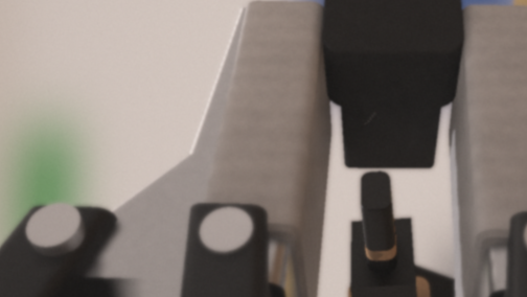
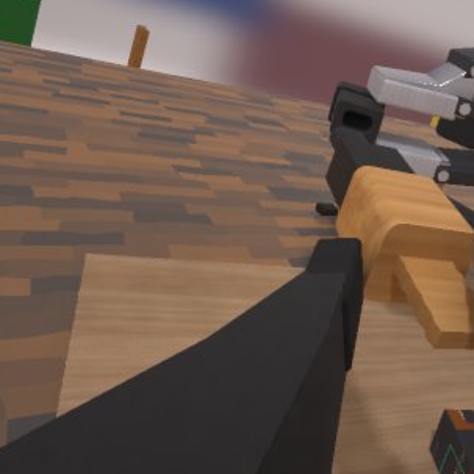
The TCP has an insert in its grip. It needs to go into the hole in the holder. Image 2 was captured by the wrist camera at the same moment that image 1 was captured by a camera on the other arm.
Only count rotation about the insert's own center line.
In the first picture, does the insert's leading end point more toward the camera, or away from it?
toward
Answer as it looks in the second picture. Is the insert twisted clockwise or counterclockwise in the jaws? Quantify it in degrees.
24 degrees clockwise
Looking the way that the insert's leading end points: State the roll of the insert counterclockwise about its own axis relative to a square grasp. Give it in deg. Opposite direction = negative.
-24
